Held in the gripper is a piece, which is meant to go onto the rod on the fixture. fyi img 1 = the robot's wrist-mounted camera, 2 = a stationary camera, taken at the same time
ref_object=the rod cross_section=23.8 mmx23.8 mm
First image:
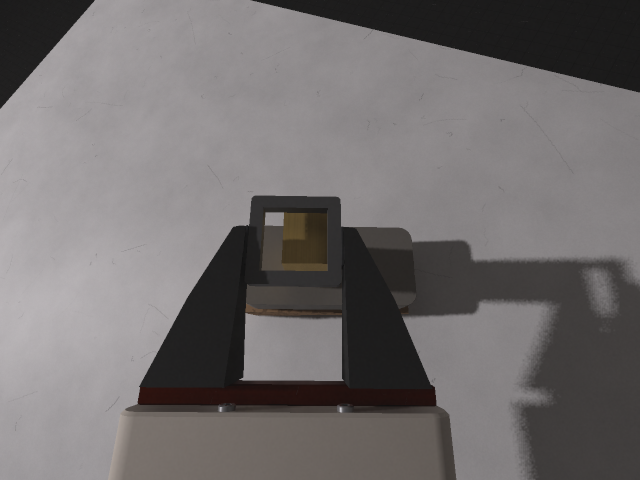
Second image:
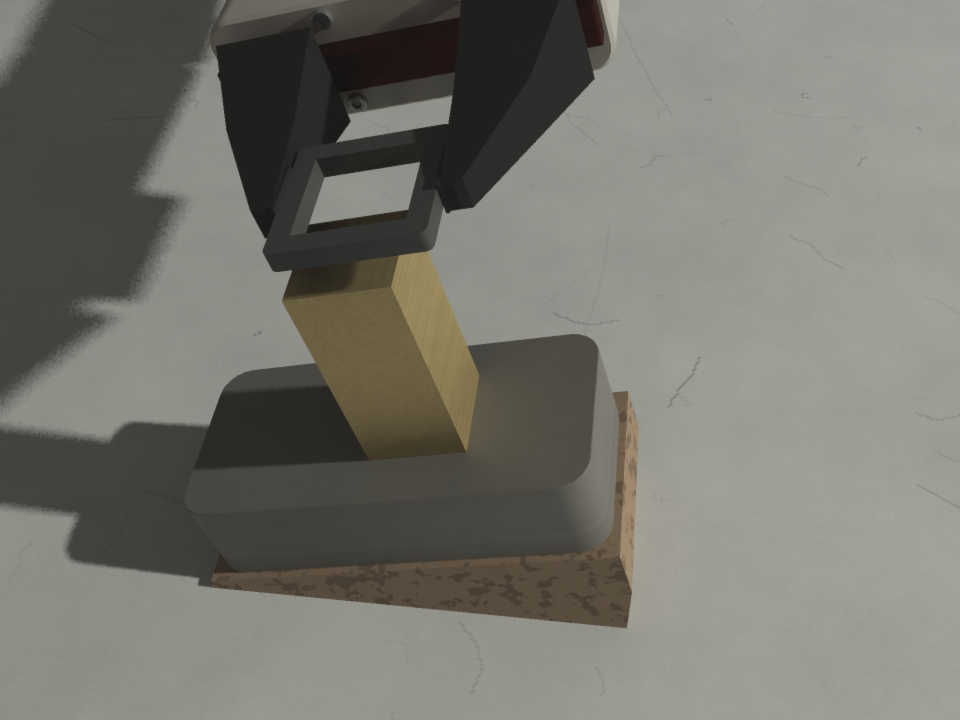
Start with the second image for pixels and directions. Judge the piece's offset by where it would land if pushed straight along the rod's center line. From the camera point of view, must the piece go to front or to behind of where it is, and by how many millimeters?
To front, 2.1 mm
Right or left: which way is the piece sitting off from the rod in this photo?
right
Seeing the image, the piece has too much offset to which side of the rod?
The right
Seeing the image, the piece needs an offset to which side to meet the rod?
The left
